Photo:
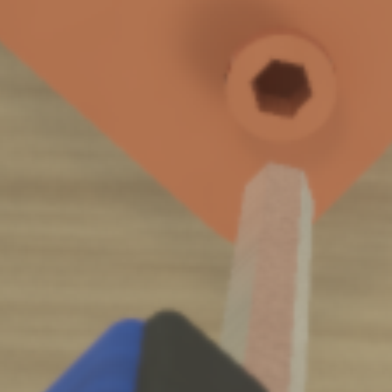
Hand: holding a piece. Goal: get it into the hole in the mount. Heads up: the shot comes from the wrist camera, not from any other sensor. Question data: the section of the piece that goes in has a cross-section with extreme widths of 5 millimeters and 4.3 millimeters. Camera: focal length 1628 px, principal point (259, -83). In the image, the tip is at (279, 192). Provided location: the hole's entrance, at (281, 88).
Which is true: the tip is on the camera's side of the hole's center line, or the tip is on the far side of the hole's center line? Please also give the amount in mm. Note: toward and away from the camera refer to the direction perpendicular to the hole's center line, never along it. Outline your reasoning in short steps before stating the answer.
Tip at (279, 192), hole at (281, 88)
Gap along the axis ≈ 24.5 mm
Pushed straight in, it lands at (273, 96)
Its miss has a component of 7.6 px away from the camera
Scale that way ≈ 11.14 px/mm
Offset = 7.6 / 11.14 = 0.7 mm
Answer: 0.7 mm to the far side
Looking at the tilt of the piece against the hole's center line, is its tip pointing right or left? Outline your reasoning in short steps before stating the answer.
Tip at (279, 192)
20 mm back along its center line: (267, 310)
If it were straight, that would be at (285, 306)
The difference has a component of 18.5 px left
At about 16.69 px/mm, that's 18.5 / 16.69 = 1.1 mm
Its rear end leans asin(1.1 / 20) = 3° that way, so its tip points right
Answer: right
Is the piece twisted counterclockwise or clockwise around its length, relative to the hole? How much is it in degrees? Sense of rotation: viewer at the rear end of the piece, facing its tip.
0 degrees
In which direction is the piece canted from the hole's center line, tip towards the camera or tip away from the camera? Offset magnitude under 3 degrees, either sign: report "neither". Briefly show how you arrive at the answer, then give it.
If it were straight, the piece would be seen about 20° from end-on
It's seen about 20° from end-on
Its rear end leans 20 - 20 = 0°
Answer: neither
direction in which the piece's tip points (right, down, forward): [0.05, -0.19, 0.98]
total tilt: 3 degrees
